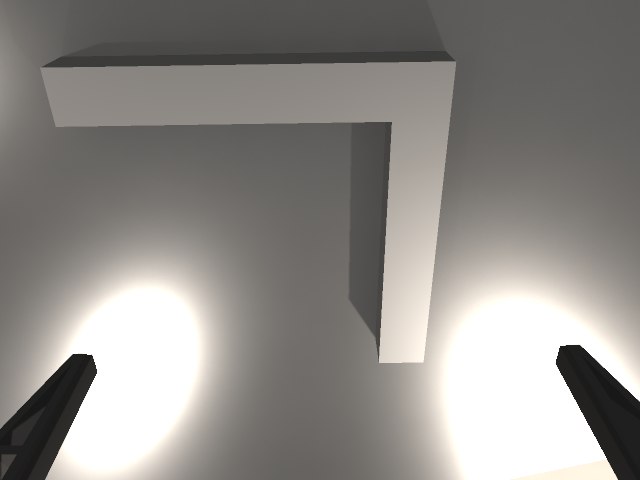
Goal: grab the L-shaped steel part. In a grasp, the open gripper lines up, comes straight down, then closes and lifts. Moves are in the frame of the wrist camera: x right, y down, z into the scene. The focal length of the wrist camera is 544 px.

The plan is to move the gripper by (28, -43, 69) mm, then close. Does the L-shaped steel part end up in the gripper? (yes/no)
yes

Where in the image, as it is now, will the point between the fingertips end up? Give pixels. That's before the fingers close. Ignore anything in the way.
(404, 191)

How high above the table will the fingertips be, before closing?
7 mm

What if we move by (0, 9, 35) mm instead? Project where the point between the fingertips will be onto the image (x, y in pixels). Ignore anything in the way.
(324, 361)

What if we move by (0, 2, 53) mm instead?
(323, 328)
